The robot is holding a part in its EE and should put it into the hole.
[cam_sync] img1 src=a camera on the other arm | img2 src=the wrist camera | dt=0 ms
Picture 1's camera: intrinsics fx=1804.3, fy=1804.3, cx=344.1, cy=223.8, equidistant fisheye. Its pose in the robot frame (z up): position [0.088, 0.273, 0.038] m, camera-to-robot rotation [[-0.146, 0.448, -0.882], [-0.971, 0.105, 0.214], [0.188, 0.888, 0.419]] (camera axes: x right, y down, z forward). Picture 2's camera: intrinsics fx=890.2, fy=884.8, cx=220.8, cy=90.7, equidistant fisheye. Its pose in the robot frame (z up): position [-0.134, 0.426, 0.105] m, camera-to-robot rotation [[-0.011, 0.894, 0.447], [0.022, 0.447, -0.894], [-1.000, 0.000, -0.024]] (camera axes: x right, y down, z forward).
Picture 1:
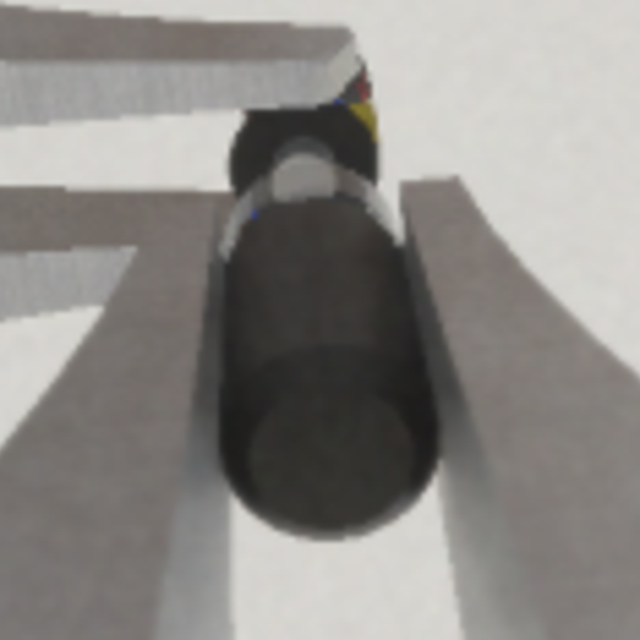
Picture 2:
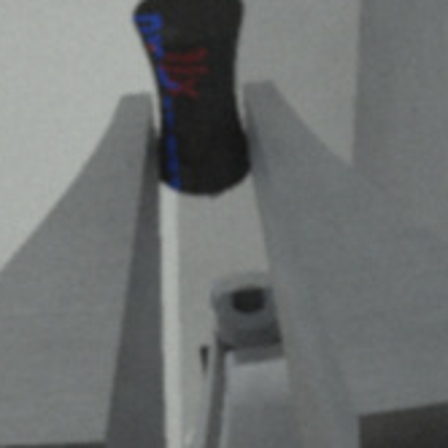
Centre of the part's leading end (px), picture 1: (303, 184)
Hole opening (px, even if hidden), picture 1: (312, 244)
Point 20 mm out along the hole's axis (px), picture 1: (305, 162)
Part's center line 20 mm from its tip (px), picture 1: (304, 121)
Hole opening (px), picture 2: (248, 299)
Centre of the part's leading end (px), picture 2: (206, 186)
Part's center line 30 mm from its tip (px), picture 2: (189, 20)
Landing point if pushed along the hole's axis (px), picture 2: (218, 304)
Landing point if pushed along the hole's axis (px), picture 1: (313, 309)
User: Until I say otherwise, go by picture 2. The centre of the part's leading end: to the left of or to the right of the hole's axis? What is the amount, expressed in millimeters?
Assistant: Left, 5.3 mm
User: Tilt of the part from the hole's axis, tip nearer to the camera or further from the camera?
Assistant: Nearer
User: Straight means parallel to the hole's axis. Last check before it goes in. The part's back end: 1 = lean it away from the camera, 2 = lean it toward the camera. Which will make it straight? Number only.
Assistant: 2
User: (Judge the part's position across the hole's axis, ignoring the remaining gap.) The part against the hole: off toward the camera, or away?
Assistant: toward the camera
